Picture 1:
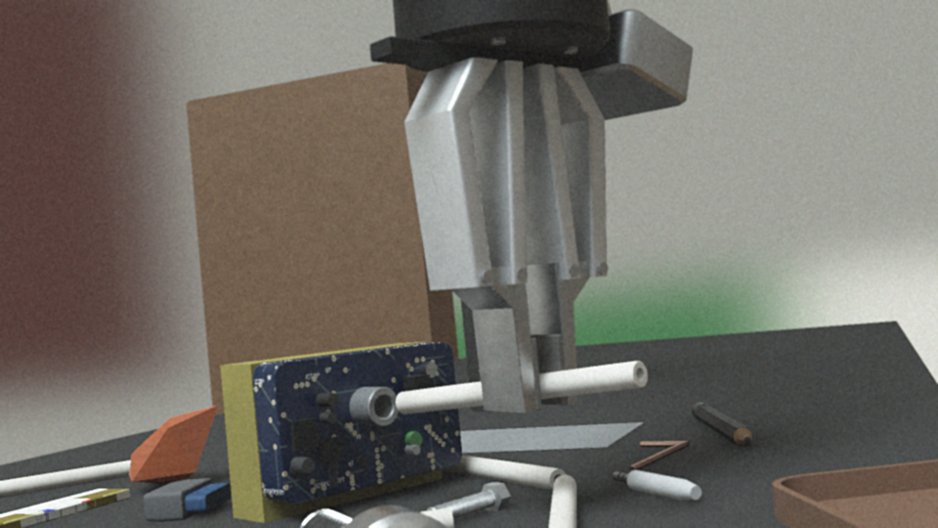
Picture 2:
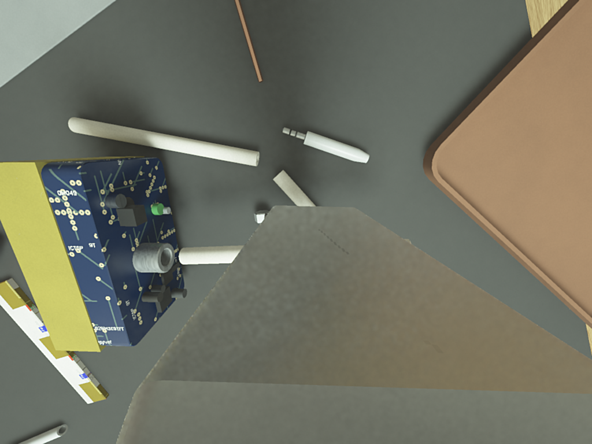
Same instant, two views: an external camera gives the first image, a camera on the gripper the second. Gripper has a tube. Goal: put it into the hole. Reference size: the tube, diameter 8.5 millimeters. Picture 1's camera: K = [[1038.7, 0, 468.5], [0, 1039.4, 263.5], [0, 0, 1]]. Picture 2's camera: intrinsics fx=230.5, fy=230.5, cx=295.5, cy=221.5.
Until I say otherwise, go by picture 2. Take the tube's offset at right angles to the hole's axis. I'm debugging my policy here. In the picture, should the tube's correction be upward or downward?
Downward

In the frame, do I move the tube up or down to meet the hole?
down

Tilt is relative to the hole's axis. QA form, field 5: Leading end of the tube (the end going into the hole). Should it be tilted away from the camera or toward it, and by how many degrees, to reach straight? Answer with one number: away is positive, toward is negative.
-6°

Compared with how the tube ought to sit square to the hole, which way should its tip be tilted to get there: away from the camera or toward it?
Toward it

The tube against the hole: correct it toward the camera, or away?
away

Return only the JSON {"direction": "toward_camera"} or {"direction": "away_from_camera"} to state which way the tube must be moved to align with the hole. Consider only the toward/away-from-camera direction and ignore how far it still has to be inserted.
{"direction": "away_from_camera"}

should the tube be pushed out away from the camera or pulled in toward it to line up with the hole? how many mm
pushed out away from the camera, 1.8 mm

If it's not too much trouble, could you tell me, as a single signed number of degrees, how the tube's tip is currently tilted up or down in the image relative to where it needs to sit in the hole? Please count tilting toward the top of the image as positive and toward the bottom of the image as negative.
-2°

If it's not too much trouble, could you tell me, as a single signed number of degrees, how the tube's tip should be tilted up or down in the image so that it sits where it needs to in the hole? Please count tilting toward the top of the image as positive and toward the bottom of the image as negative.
+2°

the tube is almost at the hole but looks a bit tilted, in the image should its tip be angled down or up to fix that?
its tip should be angled up.
